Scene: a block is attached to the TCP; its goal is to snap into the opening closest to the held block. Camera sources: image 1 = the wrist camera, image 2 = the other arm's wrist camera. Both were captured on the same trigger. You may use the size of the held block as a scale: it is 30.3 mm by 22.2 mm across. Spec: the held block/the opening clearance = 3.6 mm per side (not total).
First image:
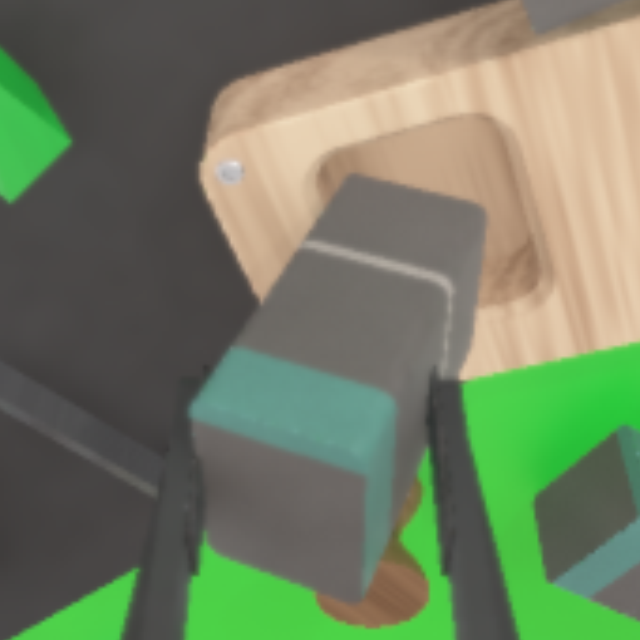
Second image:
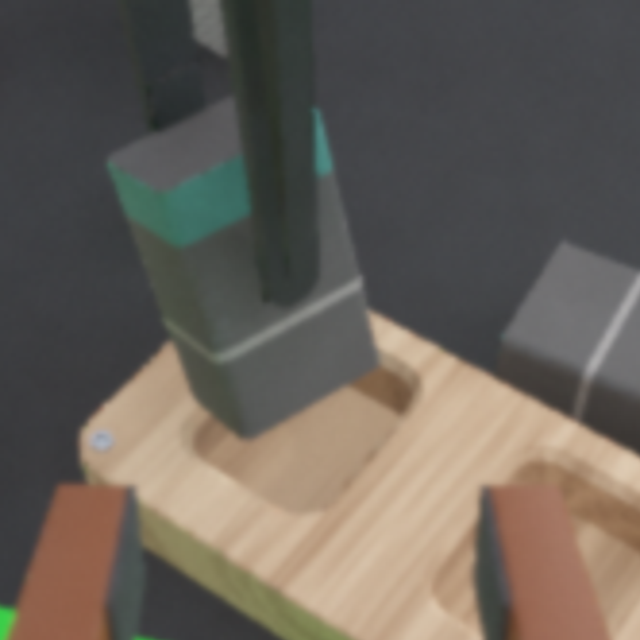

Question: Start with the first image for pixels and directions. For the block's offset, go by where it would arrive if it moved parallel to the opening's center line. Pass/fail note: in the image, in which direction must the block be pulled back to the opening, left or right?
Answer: Right
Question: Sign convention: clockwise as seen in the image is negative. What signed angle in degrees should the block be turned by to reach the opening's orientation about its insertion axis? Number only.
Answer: 19.1
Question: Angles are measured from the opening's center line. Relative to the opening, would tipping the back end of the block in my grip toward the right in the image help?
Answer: Yes
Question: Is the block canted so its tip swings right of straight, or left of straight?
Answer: Right
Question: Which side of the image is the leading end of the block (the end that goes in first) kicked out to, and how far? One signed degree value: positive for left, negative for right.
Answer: -21.6°
